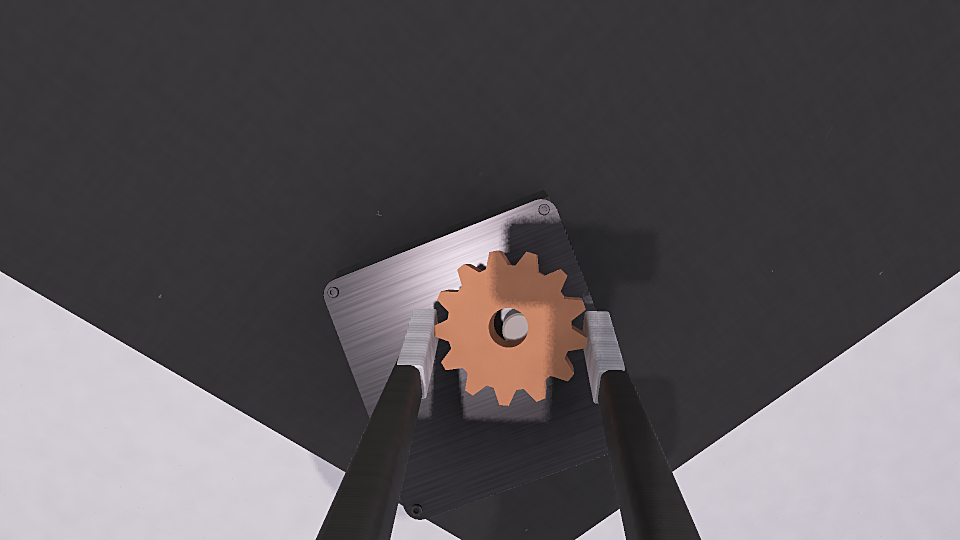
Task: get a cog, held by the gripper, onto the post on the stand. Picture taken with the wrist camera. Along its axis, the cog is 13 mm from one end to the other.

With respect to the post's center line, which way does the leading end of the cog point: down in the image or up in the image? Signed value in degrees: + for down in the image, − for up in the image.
0

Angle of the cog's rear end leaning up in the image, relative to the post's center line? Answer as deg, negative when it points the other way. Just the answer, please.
0

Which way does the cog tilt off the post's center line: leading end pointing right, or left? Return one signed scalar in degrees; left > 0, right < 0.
-6

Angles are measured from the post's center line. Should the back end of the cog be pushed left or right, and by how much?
Right, 6°

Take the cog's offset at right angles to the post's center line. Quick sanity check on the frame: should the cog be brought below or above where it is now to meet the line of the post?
Below

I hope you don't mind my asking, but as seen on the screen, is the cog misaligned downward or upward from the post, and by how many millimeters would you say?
Upward, 3.5 mm
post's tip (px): x=519, y=330
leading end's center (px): x=512, y=323
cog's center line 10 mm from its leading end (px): x=509, y=326
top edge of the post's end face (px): x=519, y=315
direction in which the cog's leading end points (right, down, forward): [0.17, -0.01, 0.99]
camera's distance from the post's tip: 19.1 cm
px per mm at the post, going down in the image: 2.6
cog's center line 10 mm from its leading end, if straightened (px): x=512, y=326
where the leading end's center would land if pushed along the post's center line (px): x=511, y=321
